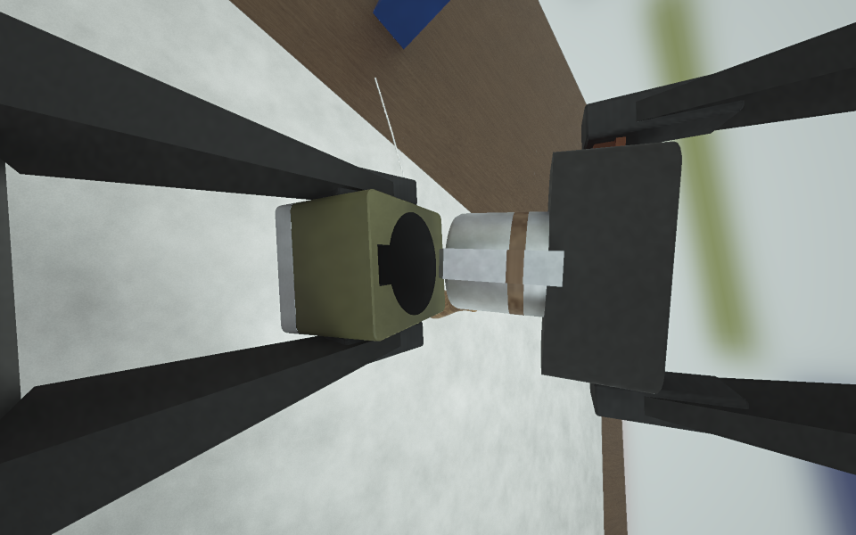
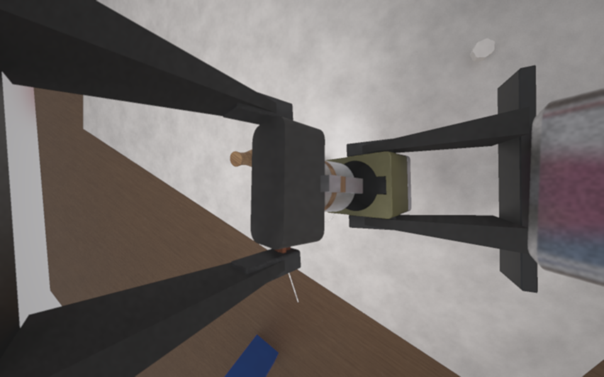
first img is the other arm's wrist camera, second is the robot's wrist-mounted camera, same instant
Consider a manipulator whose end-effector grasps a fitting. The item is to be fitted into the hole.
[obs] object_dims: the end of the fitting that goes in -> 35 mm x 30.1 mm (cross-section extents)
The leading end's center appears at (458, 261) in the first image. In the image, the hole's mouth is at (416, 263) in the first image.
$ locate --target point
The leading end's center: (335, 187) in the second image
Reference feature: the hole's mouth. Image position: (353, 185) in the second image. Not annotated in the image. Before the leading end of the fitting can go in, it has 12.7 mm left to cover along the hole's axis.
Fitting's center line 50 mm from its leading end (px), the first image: (645, 268)
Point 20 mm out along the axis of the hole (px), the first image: (476, 260)
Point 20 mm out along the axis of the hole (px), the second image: (335, 187)
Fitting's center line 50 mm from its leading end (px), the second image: (266, 182)
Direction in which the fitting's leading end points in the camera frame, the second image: [0.75, 0.04, 0.66]
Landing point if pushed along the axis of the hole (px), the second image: (347, 186)
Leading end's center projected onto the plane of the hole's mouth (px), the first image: (422, 262)
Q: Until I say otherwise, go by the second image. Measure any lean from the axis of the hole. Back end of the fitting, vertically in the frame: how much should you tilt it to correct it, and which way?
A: 5°, down
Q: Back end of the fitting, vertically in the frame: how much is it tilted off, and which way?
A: 5°, up
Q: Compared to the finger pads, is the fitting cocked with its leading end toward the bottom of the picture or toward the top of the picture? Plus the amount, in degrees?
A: Down, 5 degrees
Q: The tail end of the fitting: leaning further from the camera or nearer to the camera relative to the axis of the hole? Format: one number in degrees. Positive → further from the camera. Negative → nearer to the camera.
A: 3
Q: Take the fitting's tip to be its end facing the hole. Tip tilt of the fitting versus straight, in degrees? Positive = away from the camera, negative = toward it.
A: -3°
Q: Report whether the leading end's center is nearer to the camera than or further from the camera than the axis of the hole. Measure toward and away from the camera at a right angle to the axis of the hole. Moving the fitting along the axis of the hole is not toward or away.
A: Further
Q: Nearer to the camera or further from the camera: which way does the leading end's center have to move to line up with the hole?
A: Nearer
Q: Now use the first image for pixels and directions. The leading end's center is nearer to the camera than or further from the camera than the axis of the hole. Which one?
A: Further
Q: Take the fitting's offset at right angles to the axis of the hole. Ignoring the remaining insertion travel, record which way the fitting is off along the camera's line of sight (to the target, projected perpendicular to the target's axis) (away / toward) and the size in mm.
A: Away, 4.9 mm
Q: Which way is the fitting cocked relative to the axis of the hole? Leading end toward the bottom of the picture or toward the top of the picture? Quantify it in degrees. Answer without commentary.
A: Up, 5 degrees
